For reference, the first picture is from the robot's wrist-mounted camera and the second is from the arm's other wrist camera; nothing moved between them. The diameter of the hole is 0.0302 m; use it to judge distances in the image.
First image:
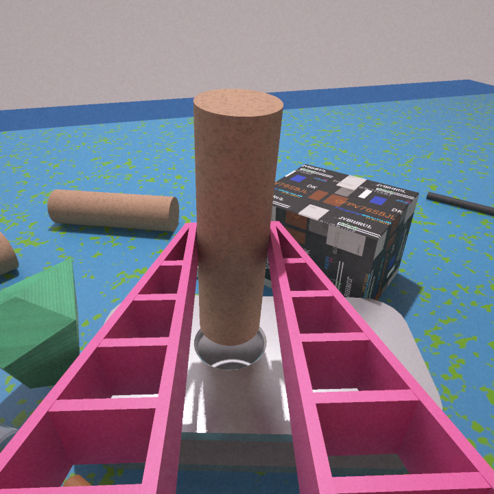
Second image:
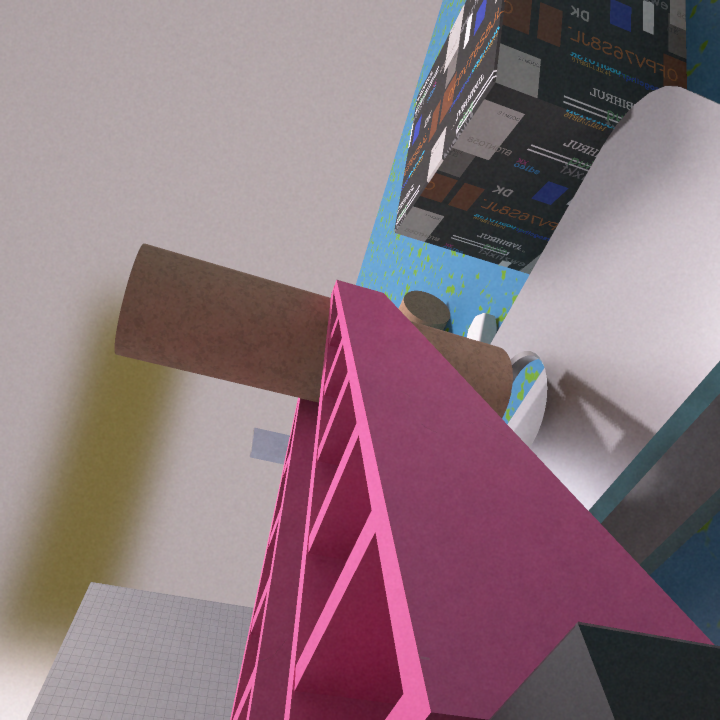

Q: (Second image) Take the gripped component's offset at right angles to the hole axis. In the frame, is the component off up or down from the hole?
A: up
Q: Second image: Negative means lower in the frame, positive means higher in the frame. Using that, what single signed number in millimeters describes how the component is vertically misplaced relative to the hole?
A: +2.0 mm
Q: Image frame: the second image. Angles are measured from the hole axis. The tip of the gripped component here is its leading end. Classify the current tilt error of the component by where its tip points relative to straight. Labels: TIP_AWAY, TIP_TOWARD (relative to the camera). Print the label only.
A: TIP_AWAY
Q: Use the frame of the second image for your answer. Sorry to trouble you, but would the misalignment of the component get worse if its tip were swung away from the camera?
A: Yes
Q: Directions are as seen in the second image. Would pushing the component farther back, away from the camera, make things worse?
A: Yes
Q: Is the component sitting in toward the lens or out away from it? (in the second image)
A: out
